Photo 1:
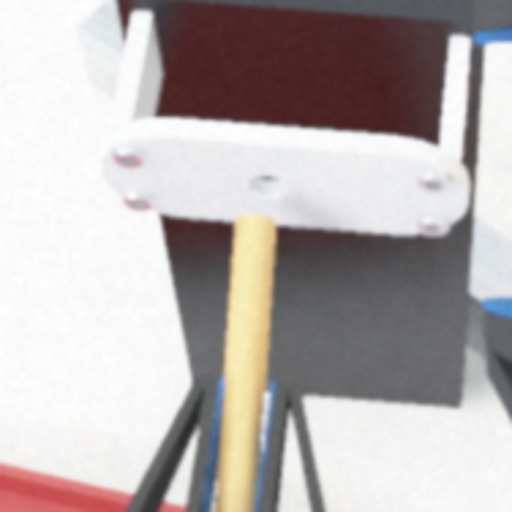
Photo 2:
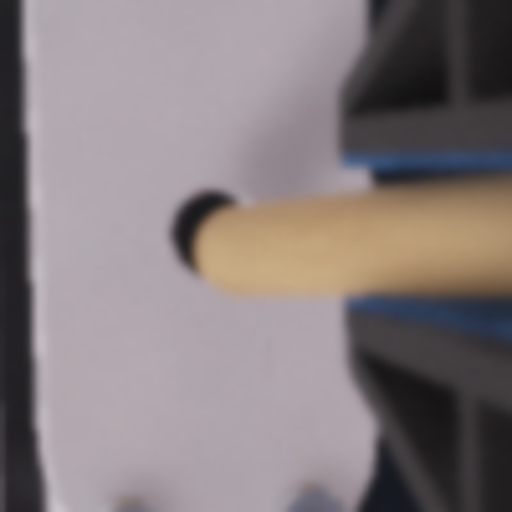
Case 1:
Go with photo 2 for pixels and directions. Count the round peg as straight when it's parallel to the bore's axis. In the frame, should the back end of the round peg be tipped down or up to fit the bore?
down
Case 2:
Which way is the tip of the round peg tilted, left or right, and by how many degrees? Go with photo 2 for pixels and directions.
Left, 5.4 degrees
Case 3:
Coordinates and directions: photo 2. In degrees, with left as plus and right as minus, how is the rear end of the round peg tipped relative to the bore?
-5.4°
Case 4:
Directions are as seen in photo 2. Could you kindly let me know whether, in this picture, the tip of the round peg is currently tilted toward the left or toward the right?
The tip is tilted toward the left.
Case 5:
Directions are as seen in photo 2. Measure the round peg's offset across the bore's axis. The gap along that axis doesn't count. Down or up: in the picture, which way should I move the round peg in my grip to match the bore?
up
